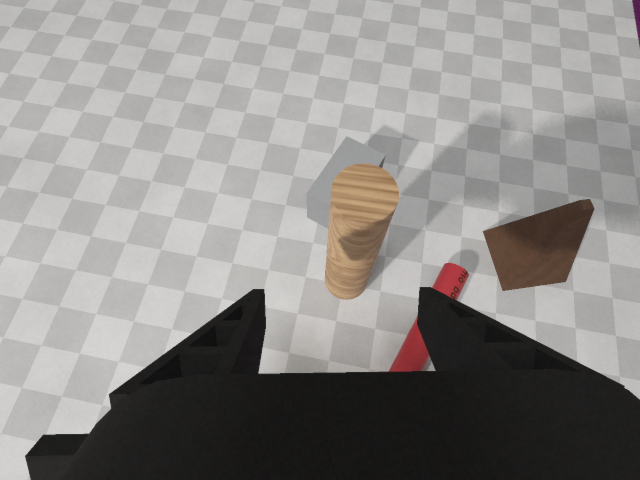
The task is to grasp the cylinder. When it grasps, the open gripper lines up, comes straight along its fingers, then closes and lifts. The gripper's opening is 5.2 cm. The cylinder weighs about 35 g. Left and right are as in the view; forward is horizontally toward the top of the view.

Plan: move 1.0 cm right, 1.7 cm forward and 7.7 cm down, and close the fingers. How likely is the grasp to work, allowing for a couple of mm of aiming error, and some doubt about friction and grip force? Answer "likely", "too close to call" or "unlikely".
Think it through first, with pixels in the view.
Open fingertips: (301, 313) and (400, 312)
Their height above the table: 2.9 cm
Way in: clear.
Between the pads: nothing. They close 1.4 cm to the side of it.
Answer: unlikely

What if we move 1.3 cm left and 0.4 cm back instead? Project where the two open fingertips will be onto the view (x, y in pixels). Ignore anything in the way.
(225, 319) and (380, 317)

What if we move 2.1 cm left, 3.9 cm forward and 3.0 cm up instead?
(192, 159) and (359, 158)
